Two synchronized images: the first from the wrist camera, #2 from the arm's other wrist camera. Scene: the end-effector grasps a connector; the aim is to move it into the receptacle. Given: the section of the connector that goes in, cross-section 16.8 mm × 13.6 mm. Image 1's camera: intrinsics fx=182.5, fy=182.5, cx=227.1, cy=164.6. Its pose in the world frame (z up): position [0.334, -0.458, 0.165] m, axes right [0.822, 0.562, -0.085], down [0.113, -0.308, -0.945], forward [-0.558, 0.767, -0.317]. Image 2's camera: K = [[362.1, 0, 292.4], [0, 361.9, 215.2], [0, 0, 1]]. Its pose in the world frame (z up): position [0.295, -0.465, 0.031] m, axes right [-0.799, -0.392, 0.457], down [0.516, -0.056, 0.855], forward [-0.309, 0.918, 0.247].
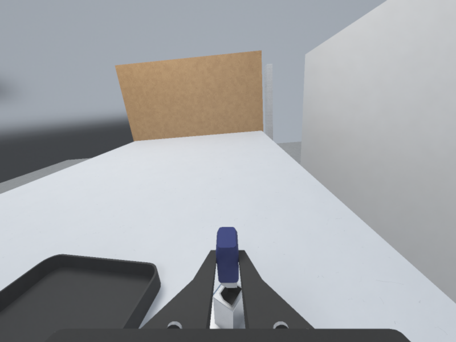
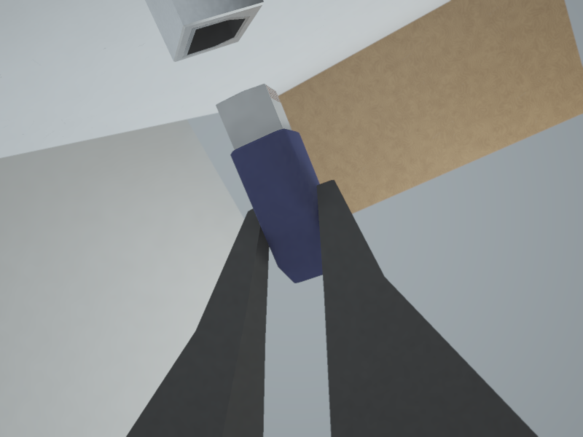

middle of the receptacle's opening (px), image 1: (230, 292)
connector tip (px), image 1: (228, 277)
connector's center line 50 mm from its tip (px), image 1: (226, 238)
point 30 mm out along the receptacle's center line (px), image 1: (230, 267)
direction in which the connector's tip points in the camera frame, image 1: [0.03, 0.88, 0.48]
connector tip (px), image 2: (248, 97)
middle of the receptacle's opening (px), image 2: (215, 35)
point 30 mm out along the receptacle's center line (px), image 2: (262, 142)
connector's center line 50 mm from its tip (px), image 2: (316, 262)
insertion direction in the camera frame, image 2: [-0.39, -0.90, -0.22]
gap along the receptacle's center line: 17.4 mm
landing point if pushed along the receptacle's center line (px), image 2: (221, 33)
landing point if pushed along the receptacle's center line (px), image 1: (229, 291)

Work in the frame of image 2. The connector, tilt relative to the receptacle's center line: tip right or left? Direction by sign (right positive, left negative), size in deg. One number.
1

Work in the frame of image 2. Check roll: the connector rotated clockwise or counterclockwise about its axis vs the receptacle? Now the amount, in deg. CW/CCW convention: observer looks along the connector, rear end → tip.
counterclockwise, 34 deg

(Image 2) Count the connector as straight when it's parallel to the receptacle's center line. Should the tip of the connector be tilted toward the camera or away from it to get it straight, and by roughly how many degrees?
Toward the camera, 7°

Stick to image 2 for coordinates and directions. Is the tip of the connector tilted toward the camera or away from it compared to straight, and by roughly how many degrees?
Away from the camera, 7°

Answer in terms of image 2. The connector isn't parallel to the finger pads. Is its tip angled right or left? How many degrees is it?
left, 2 deg

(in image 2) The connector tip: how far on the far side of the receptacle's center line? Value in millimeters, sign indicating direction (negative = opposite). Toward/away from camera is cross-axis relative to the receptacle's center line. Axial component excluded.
0.5

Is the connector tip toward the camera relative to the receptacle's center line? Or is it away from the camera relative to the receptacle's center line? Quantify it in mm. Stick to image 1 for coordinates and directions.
away, 0.9 mm
